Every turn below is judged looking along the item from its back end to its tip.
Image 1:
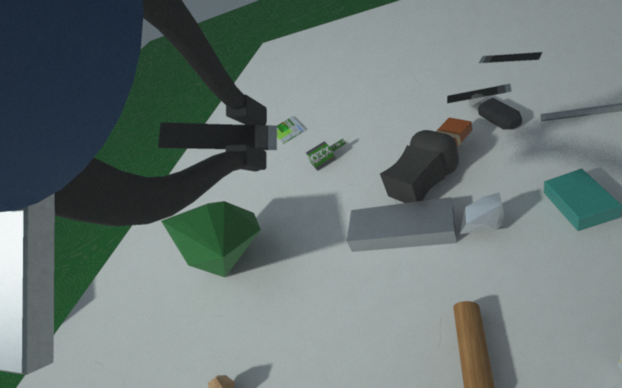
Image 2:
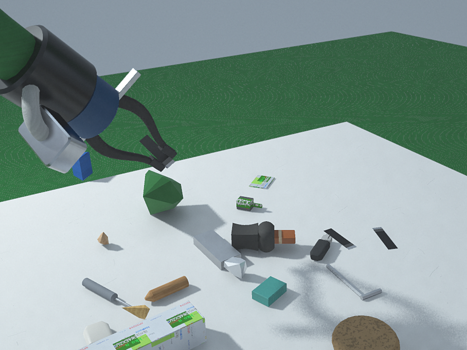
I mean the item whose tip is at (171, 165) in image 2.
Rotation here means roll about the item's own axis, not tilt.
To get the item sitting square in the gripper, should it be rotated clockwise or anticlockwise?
clockwise
